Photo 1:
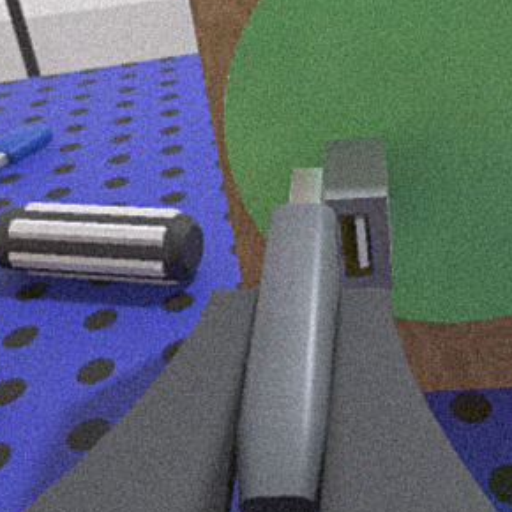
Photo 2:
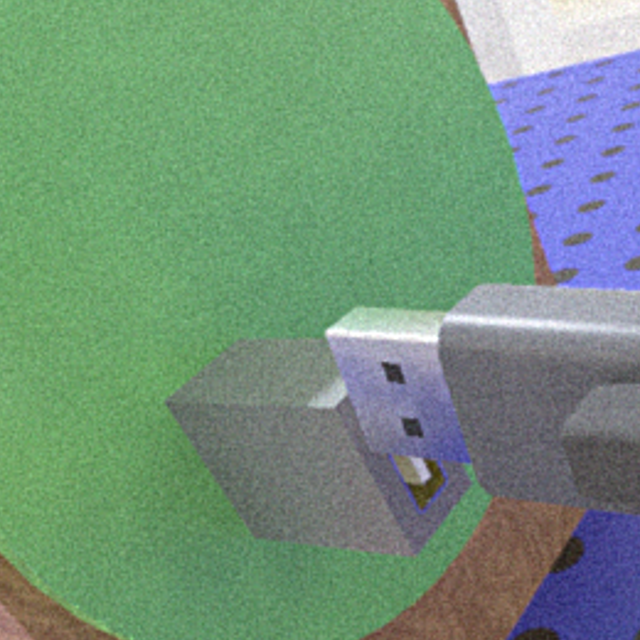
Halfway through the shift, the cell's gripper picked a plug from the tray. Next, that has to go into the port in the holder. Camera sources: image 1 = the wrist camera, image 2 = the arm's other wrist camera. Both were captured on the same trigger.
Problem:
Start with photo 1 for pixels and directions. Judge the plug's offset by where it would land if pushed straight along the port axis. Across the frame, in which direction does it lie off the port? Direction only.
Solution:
left

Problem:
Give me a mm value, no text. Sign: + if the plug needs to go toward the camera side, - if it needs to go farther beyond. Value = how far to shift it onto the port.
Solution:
-11.5

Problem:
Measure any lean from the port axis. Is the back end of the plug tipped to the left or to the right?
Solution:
right

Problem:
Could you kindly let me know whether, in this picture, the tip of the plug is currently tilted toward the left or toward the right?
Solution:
The tip is tilted toward the left.

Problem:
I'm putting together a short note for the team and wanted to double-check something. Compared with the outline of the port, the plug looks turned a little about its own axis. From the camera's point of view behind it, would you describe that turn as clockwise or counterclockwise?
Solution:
Clockwise

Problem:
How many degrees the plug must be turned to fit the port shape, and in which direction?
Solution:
3.8° counterclockwise

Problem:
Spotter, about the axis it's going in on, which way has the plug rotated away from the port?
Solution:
Clockwise

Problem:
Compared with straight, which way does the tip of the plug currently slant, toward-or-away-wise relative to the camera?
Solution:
Toward the camera

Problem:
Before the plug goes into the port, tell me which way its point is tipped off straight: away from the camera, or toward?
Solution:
Toward

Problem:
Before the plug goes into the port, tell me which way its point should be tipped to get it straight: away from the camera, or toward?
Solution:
Away
